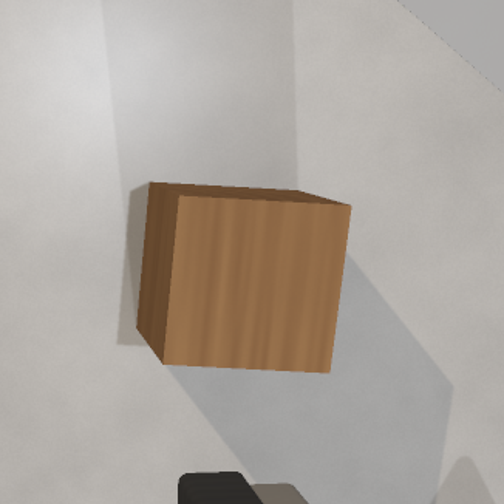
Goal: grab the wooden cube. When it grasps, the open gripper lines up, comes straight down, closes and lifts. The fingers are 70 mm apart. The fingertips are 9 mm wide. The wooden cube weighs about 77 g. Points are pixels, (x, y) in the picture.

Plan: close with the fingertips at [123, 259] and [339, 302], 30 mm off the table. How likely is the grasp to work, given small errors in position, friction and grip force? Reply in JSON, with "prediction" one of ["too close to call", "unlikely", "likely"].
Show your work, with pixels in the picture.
Way in: clear.
The fingers overlap it by 20 mm from their tips.
Width at the pads: 51 mm
Once gripped, the pads press on it about 5° from head-on.
Weight: about 77 g
Center of mass: [234, 272], 3 mm horizontally from the middle of where it's gripped
The pads can hold that.
Answer: {"prediction": "likely"}
